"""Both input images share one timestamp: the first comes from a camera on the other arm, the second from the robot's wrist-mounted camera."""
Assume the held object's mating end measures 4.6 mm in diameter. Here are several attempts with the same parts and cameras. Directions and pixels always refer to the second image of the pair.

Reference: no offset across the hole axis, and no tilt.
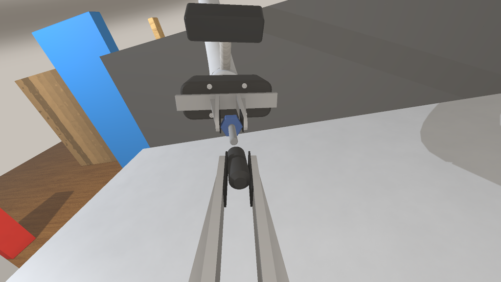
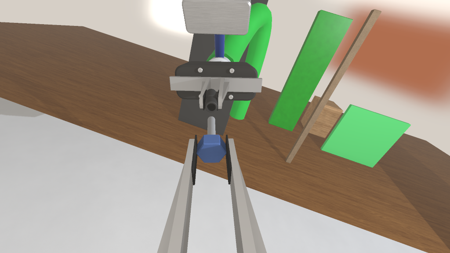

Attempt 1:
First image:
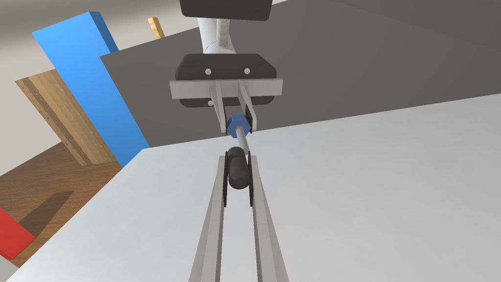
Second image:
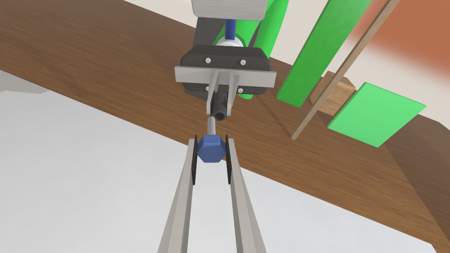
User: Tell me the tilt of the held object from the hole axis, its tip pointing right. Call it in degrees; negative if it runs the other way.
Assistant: -2

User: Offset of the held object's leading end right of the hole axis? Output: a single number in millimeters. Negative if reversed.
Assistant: -5

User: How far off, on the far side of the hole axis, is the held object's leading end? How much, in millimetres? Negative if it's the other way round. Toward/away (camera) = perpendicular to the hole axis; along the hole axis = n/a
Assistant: 0

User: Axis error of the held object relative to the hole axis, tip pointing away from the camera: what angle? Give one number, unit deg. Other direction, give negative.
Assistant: 9

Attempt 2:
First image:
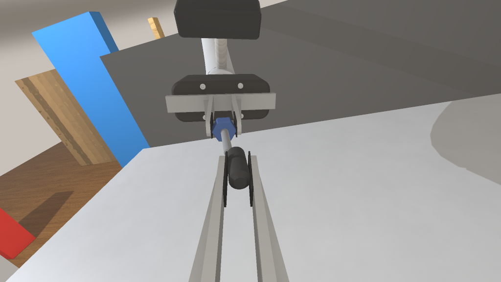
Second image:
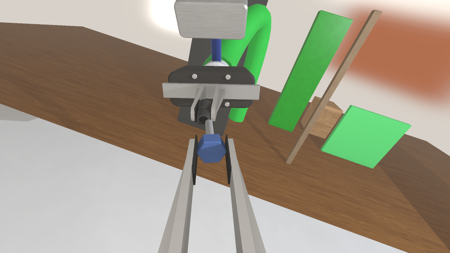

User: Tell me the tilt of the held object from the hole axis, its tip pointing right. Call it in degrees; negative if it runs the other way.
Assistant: -3

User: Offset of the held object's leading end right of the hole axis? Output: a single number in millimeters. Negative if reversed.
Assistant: 3

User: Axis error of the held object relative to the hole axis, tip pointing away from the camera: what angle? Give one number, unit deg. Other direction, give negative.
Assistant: 5

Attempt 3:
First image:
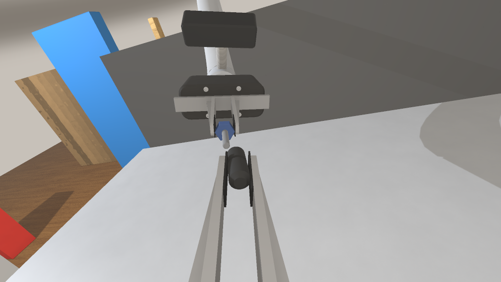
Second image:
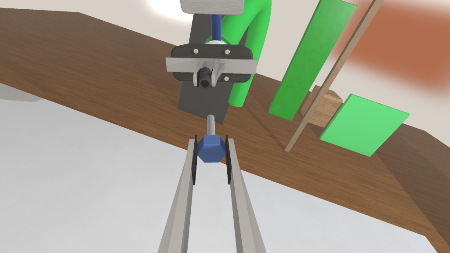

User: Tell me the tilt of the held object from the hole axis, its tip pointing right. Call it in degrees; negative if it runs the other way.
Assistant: -1

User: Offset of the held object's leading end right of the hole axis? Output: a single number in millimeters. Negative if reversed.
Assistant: 5

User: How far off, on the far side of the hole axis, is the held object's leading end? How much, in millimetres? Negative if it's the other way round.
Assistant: 9

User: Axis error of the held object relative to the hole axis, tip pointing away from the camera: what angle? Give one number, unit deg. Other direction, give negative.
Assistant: 0
